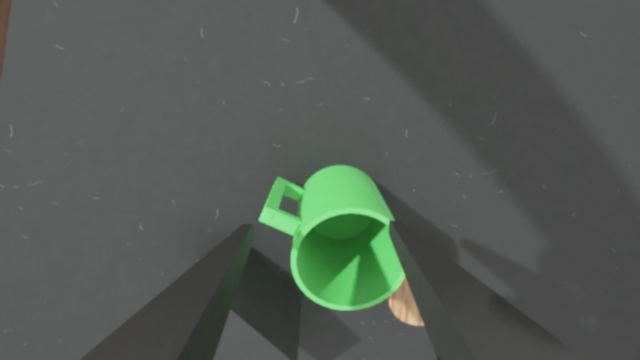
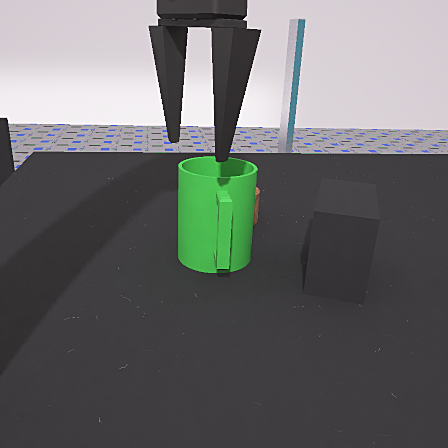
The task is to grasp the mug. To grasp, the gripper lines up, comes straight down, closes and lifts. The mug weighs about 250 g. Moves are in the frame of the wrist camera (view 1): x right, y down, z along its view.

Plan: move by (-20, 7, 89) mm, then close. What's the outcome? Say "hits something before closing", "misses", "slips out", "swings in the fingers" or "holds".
holds

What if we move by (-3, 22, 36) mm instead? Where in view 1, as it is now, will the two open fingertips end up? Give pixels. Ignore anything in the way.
(260, 252) and (372, 250)

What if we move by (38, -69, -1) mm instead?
(319, 109) and (455, 105)
